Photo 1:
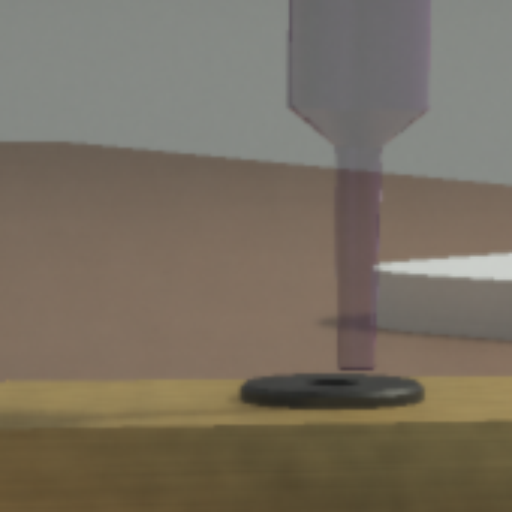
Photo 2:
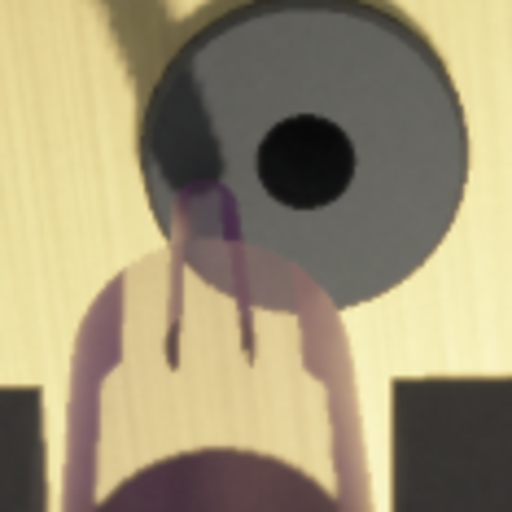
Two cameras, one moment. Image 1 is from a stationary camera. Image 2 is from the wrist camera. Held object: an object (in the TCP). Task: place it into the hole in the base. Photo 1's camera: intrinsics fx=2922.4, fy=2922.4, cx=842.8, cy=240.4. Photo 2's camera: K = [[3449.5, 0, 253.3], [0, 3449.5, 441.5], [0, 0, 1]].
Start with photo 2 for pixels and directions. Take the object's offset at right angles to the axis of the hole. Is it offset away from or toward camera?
Away
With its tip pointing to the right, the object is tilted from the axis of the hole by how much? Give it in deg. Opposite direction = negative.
0
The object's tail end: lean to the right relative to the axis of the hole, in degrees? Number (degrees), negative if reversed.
0
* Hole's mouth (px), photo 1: [332, 382]
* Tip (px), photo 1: [356, 369]
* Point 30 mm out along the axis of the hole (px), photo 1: [336, 13]
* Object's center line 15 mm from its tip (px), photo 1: [358, 181]
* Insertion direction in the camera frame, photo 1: [-0.02, 1.00, 0.06]
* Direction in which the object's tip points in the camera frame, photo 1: [-0.02, 1.00, 0.05]
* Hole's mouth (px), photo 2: [305, 162]
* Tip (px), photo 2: [205, 211]
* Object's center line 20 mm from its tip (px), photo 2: [211, 367]
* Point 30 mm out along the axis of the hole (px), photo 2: [332, 403]
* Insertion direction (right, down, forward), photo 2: [-0.02, -0.37, 0.93]
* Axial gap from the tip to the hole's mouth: 1.6 mm
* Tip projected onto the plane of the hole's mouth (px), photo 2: [205, 200]
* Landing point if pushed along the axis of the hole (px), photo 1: [356, 388]
